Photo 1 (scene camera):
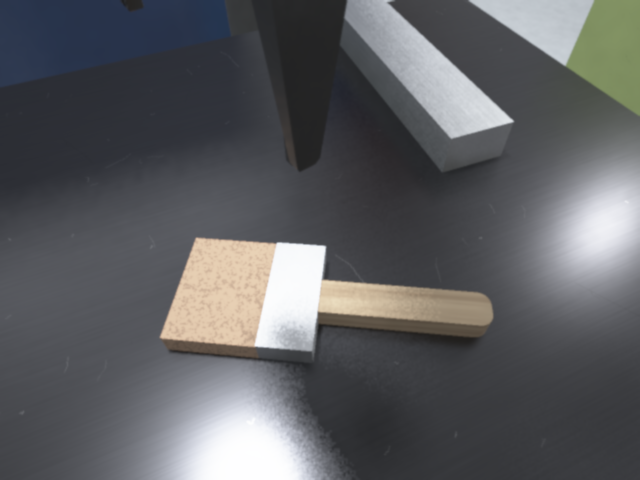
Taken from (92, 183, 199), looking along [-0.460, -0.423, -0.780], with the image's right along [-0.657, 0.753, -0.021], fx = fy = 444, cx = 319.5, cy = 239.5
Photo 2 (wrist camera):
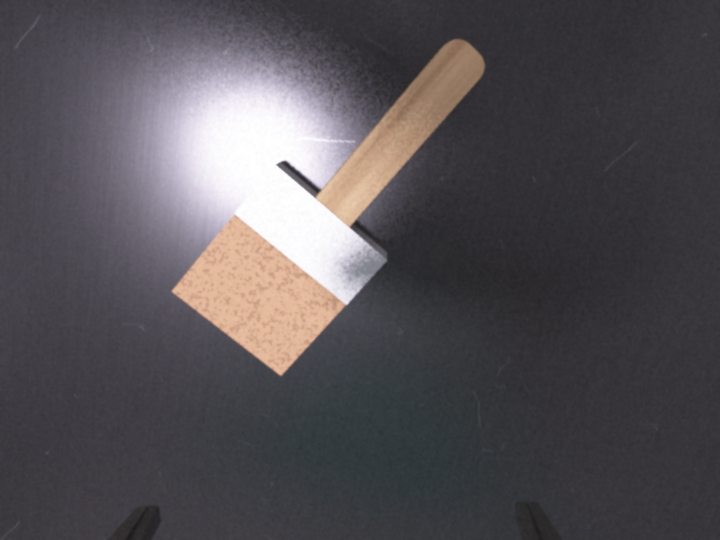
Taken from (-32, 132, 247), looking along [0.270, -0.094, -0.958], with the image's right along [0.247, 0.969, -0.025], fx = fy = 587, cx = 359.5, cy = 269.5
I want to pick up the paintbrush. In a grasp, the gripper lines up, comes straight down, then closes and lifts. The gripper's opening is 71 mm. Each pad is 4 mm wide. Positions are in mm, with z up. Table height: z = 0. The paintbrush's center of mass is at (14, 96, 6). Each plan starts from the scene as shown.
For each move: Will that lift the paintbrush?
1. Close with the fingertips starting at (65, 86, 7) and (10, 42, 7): Yes
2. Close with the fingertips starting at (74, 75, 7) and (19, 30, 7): Yes
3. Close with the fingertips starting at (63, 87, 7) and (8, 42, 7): Yes
